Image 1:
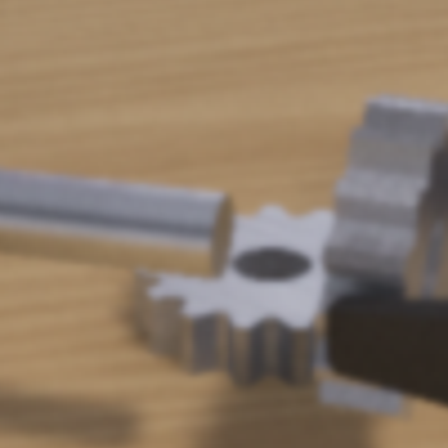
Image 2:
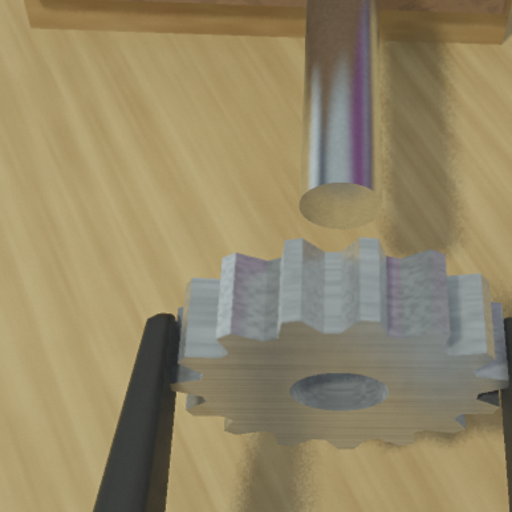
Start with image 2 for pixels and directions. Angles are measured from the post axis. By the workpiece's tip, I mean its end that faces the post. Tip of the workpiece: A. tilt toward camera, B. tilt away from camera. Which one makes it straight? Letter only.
B
